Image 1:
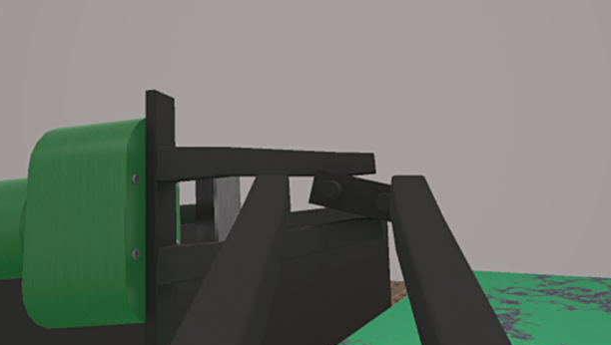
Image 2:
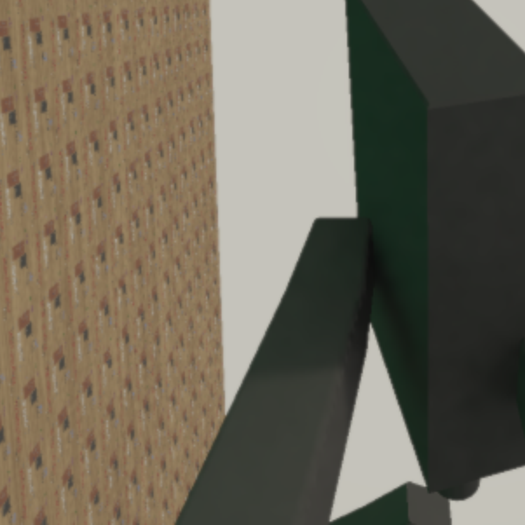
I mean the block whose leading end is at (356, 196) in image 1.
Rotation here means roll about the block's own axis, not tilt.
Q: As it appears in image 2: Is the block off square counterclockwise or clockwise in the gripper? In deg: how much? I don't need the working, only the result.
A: counterclockwise, 17 degrees
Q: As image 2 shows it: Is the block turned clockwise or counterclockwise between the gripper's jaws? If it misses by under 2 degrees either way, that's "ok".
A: counterclockwise
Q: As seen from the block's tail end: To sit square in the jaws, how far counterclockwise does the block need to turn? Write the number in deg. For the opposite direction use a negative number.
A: -17
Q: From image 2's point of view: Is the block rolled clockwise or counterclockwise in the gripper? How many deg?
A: counterclockwise, 17 degrees
